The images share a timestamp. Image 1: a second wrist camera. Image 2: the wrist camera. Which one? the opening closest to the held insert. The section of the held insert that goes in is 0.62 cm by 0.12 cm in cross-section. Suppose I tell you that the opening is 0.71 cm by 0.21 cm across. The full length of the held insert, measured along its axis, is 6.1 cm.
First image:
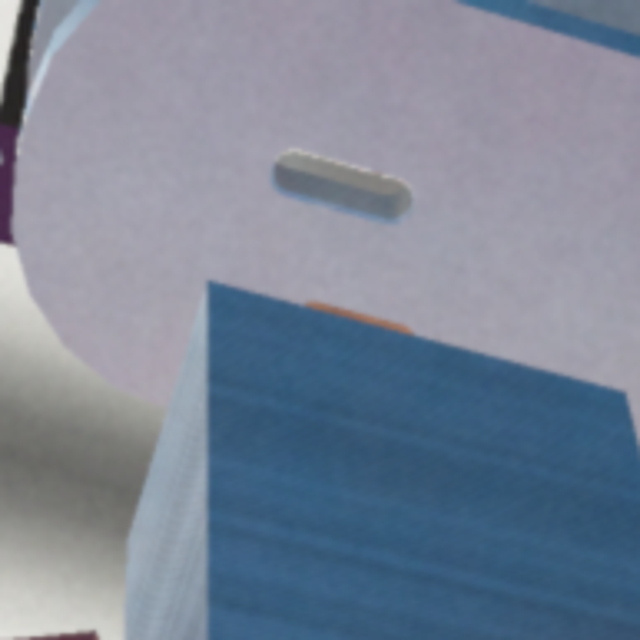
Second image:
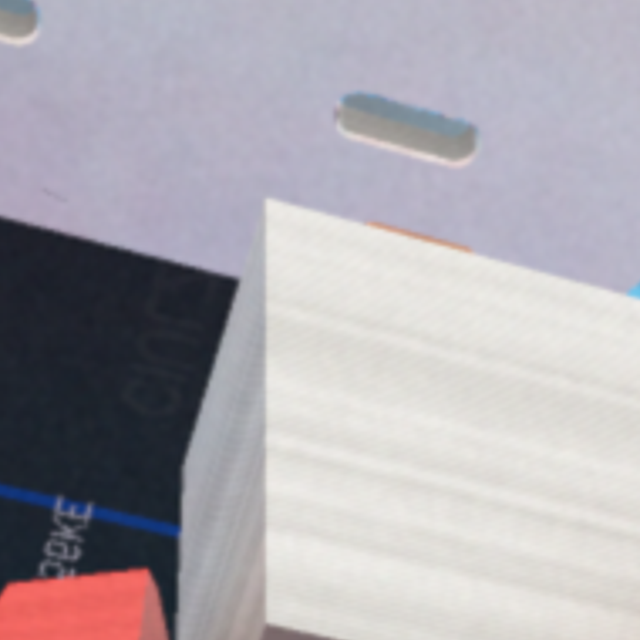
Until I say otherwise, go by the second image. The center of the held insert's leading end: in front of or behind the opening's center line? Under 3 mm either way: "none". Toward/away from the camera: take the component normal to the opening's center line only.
none

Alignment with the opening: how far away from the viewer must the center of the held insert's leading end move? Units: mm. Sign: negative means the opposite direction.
0.6

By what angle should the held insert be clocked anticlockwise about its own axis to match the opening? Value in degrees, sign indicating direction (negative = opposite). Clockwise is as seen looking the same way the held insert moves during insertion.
0

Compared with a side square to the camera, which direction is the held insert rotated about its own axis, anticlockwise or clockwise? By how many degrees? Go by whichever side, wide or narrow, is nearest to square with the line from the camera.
Clockwise, 24 degrees
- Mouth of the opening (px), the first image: (343, 187)
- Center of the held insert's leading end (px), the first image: (356, 323)
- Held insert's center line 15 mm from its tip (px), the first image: (373, 511)
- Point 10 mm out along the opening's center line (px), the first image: (352, 290)
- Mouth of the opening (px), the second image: (407, 129)
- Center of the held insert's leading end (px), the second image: (417, 244)
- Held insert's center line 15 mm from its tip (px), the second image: (435, 436)
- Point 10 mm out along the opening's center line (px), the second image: (417, 234)
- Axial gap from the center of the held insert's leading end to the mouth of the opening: 11.9 mm
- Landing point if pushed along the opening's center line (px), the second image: (405, 118)
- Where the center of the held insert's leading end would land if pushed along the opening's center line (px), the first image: (345, 199)

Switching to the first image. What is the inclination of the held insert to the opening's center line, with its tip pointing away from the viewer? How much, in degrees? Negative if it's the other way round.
0
